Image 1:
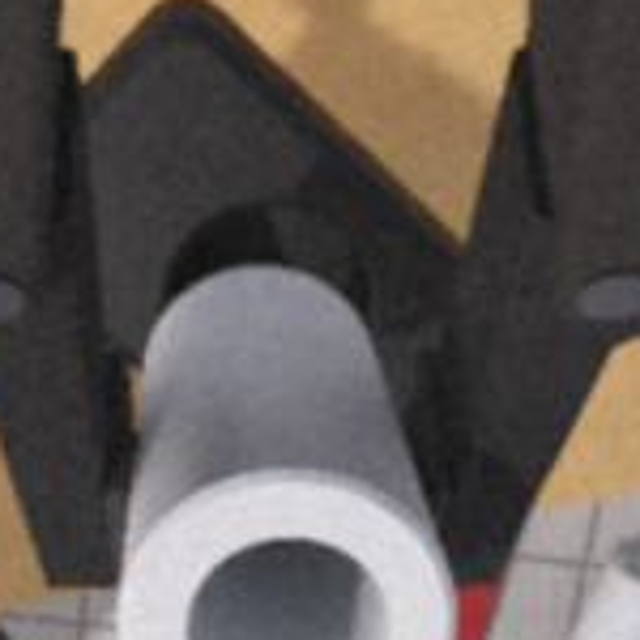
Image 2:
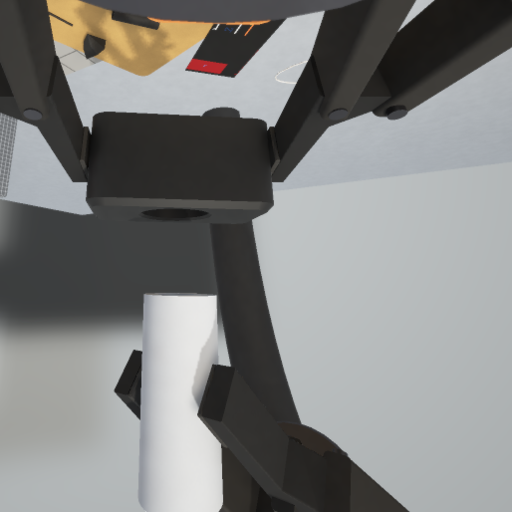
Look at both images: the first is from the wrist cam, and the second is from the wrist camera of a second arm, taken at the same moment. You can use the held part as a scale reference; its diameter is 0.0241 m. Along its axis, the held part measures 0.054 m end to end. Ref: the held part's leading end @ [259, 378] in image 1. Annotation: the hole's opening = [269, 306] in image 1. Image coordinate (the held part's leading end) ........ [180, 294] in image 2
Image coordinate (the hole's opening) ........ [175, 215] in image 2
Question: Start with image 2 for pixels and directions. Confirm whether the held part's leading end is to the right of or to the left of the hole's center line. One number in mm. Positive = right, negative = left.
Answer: +2
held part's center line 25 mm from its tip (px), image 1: [270, 471]
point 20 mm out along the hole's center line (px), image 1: [277, 359]
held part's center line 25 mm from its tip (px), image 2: [180, 380]
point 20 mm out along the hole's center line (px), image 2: [174, 273]
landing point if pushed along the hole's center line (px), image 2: [179, 214]
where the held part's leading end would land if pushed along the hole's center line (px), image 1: [251, 306]
